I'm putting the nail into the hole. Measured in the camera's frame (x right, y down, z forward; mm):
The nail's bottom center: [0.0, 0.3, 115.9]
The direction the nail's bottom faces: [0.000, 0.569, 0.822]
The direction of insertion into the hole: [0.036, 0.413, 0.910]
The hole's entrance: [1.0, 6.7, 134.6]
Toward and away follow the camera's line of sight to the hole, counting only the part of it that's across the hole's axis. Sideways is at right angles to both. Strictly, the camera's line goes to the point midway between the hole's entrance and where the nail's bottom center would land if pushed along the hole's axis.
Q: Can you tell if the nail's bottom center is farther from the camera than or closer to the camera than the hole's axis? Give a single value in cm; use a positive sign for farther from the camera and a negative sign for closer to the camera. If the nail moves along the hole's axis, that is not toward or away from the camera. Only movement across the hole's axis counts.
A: -0.19
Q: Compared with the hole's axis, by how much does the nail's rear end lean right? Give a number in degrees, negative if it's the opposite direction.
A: 2.8
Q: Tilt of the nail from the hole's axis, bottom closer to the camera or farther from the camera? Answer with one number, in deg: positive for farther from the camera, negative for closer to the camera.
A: -10.1
